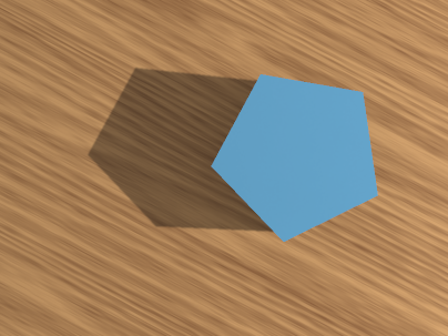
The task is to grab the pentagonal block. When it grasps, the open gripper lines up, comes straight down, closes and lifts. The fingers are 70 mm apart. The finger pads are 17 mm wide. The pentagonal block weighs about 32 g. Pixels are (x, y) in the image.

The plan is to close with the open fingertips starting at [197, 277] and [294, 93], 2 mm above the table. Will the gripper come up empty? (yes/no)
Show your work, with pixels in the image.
Way in: a finger hits the pentagonal block at [285, 78].
Answer: yes
